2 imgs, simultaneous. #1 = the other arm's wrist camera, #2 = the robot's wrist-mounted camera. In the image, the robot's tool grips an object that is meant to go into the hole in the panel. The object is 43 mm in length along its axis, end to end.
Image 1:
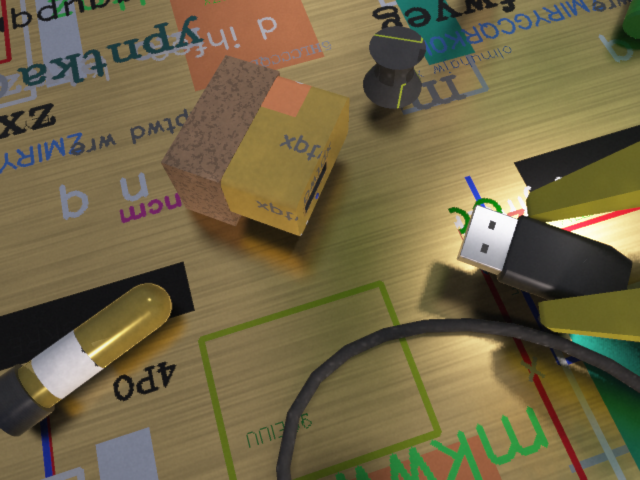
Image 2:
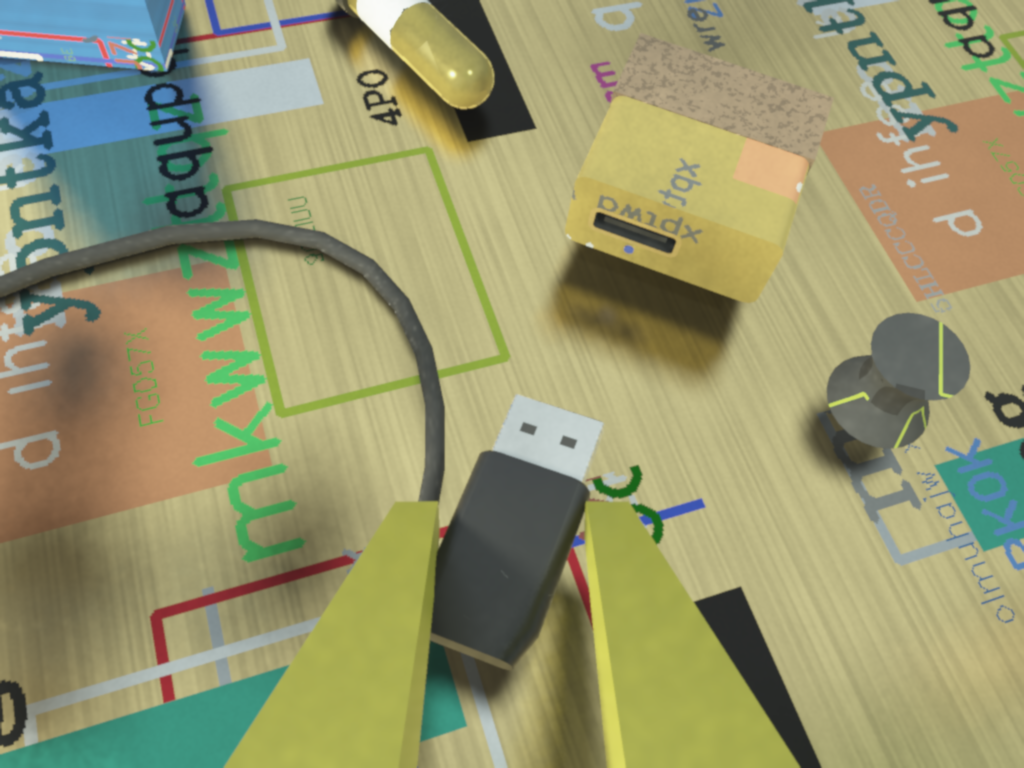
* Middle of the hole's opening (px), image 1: (316, 187)
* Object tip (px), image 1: (466, 232)
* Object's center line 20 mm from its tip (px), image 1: (537, 257)
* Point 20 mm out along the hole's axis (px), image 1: (379, 208)
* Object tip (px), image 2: (559, 412)
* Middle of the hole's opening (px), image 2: (634, 232)
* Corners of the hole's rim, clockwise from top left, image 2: (596, 210), (677, 239), (671, 254), (592, 226)
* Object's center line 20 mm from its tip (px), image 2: (518, 516)
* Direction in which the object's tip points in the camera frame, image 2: [0.36, -0.83, 0.42]
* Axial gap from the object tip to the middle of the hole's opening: 45 mm
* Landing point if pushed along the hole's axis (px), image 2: (637, 221)
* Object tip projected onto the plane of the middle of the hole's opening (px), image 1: (315, 181)

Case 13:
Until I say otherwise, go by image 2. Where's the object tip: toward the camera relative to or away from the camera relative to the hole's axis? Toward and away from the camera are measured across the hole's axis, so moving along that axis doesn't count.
Toward

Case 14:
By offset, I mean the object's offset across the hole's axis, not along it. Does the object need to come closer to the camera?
No.

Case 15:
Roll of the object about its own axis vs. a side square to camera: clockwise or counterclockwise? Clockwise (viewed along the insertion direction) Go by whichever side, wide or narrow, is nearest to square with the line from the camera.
Counterclockwise

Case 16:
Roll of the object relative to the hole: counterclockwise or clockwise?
Counterclockwise

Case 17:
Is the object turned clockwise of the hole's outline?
No.

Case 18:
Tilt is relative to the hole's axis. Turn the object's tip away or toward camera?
away

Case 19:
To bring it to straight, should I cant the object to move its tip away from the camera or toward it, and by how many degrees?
Tip away from the camera, 3°

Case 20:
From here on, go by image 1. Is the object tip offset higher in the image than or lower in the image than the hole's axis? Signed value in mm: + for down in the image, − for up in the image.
-2

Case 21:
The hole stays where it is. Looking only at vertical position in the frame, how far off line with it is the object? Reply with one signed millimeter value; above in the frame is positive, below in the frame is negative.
+2 mm

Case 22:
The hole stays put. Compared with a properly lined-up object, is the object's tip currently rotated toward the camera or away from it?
The tip is rotated 3° toward the camera.
